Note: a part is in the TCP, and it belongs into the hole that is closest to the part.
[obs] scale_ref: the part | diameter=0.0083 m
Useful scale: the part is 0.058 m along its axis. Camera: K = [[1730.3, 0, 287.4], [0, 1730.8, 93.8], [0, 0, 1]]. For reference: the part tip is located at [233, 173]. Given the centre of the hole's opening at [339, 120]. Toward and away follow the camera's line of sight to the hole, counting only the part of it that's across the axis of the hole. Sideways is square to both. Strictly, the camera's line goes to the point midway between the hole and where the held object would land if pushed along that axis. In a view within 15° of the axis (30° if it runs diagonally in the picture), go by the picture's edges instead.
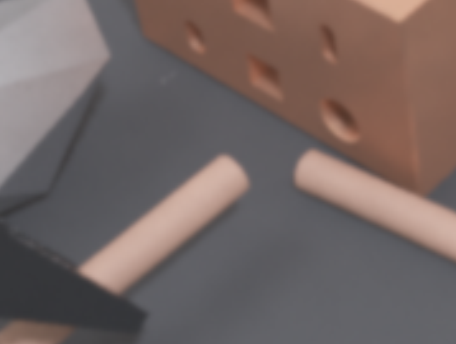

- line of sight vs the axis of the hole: 62°
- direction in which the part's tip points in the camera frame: [0.70, -0.56, 0.45]
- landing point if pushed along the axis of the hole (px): [324, 95]

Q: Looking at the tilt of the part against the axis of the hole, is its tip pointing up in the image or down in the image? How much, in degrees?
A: 1° down

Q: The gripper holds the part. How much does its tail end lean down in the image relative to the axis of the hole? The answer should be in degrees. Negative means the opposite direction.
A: -1

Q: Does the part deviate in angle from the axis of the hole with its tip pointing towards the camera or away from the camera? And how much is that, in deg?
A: 1° towards
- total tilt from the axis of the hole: 1°
